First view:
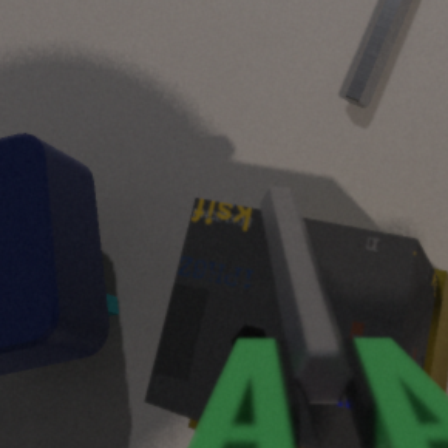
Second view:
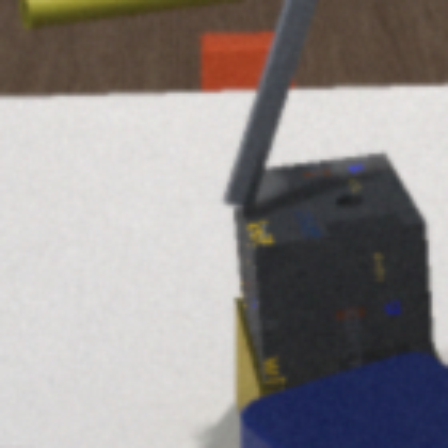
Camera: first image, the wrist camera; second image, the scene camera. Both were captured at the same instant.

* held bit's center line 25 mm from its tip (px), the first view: (288, 241)
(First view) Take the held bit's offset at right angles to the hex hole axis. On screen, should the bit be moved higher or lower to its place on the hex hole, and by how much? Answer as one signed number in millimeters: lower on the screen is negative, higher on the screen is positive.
-24.6 mm
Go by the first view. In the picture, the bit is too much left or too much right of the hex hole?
Too much right
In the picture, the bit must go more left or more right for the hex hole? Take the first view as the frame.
More left
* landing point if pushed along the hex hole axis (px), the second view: (237, 215)
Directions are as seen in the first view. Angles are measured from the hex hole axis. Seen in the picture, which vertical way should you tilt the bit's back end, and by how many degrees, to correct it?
Up, 30°
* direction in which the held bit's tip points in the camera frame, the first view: [-0.01, -0.01, 1.00]
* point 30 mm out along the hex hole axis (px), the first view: (202, 314)
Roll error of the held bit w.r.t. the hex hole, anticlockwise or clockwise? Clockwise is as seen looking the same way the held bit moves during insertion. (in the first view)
anticlockwise
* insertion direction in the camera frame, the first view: [0.27, 0.47, 0.84]
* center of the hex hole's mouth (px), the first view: (250, 345)
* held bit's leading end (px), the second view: (236, 208)
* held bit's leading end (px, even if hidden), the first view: (278, 203)
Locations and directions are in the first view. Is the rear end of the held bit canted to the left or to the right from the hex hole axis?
right
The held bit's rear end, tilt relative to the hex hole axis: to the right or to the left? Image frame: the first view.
right
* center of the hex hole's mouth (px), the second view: (350, 201)
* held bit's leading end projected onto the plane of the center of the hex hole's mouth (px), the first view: (281, 205)
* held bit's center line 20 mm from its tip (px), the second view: (263, 121)
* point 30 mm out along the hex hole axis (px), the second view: (341, 72)
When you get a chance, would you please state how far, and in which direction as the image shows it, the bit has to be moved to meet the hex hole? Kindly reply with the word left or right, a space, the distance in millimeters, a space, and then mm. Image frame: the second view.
right 25.2 mm
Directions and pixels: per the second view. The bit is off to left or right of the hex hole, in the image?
Left
